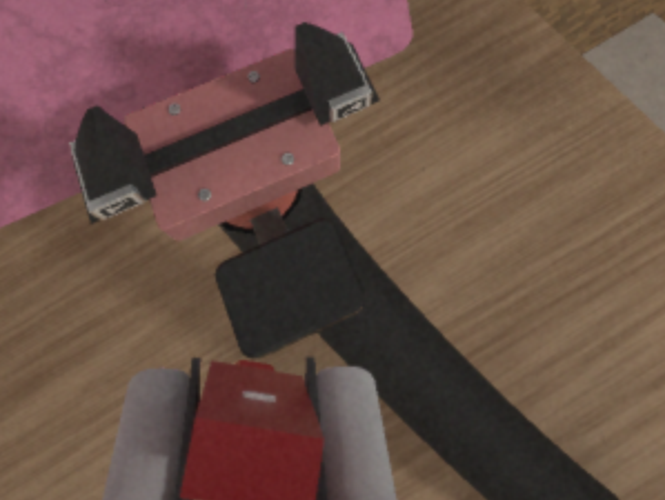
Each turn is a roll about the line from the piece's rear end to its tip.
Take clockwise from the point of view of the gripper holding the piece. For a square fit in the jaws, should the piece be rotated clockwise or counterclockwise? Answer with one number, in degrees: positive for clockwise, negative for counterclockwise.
-9
